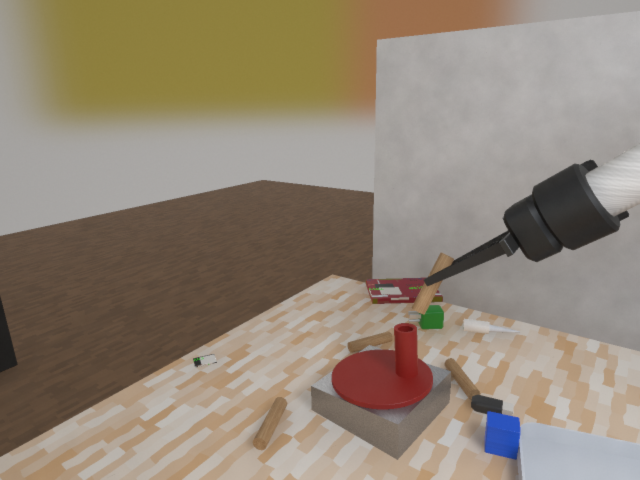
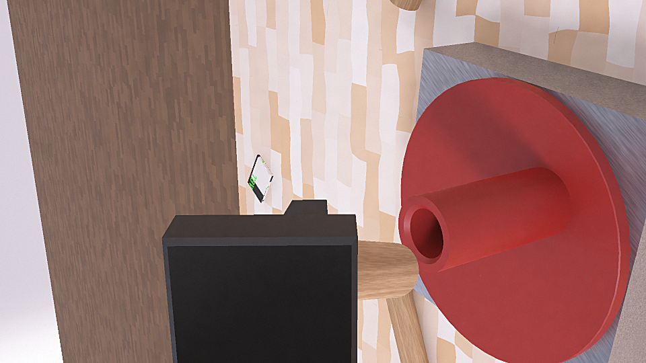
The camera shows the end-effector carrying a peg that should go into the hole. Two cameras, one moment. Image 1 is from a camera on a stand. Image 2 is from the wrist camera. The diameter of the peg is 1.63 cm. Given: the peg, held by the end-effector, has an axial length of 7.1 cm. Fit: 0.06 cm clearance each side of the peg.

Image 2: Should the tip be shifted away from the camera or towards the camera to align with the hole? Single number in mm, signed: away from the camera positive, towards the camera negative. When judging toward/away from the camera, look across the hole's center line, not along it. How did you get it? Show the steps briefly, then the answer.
Image 2: tip at (393, 270), hole at (422, 234)
Image 1: tip at (418, 310), hole at (405, 327)
Let g be the gap along the axis, d the offset away from image 2's camera, and s the offset downward in image 2
s ≈ 8.3 mm
In image 2 it looks 11.2 mm out along the axis: 0.8 g + 0.6 d - 0.01 s = 11.2
In image 1 it looks 14.8 mm across the axis (right is positive): -1.0 d + 0.08 s = 14.8
Solving: g = 24.7 mm, d = -14.1 mm
Final answer: 14.1

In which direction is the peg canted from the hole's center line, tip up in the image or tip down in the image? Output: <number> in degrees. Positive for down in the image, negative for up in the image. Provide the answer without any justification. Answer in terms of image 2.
8

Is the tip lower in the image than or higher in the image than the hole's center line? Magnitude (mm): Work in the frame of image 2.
8.3 mm lower

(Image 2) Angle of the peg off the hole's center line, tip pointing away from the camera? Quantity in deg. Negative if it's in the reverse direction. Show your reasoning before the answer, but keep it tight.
If it were straight, the peg would be seen about 56° from end-on
It's seen about 27° from end-on
Its tail end leans 56 - 27 = 29° towards the camera, so its tip points away from the camera
Final answer: 29
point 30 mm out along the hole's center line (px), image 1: (404, 304)
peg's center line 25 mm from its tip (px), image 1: (428, 291)
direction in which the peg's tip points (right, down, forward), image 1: [-0.43, 0.89, 0.13]
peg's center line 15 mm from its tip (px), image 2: (369, 270)
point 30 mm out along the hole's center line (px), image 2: (349, 254)
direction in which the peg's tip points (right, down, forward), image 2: [0.54, 0.11, 0.83]
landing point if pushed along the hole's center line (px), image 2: (456, 251)
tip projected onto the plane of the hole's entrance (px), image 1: (418, 330)

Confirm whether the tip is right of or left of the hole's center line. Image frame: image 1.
right

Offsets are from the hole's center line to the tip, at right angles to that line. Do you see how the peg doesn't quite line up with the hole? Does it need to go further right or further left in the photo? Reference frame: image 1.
It needs to go further left.
